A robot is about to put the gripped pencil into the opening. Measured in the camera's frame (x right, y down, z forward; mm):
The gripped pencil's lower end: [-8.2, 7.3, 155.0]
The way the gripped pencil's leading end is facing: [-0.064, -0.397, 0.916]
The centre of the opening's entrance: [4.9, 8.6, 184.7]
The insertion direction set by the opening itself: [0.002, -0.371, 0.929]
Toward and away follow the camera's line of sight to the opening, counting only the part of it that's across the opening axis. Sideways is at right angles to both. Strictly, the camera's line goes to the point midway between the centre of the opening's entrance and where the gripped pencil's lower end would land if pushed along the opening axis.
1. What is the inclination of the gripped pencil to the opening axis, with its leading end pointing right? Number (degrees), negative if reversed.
-4

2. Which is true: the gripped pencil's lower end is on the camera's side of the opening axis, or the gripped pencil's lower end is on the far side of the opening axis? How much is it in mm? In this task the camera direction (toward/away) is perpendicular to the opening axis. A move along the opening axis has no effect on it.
Camera's side, 12 mm

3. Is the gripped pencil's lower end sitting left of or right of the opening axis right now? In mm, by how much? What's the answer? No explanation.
Left, 13 mm

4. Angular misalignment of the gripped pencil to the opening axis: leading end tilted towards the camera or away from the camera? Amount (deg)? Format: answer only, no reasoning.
Towards, 2°
